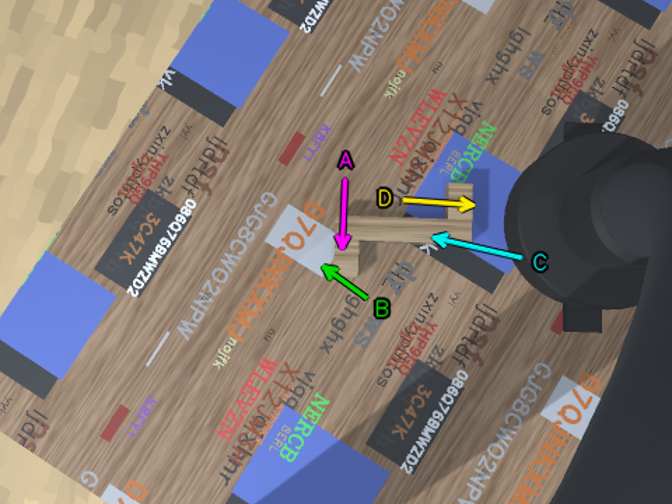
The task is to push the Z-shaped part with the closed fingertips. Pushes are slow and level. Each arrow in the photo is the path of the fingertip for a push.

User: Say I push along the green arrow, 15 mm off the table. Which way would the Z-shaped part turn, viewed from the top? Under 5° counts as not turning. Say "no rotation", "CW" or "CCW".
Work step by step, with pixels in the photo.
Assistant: The push goes from [365, 297] to [324, 267].
In the photo, it goes mostly left.
The center of mass is at [402, 230].
The push's line passes below the center of mass.
Pushing left, below the center of mass, turns it clockwise.
Answer: CW
